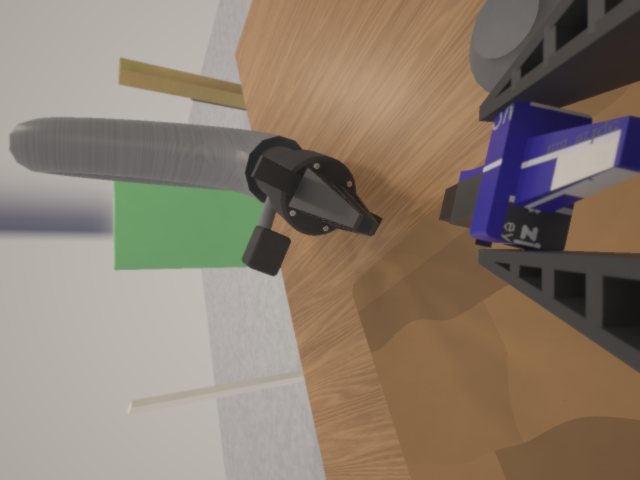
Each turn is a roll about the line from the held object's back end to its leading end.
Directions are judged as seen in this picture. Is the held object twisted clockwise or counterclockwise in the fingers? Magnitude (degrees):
12.4° clockwise

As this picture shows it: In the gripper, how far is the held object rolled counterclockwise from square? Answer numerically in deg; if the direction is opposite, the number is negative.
-12.4

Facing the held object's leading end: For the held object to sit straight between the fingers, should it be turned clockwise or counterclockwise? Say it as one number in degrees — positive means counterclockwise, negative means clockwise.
-12.4
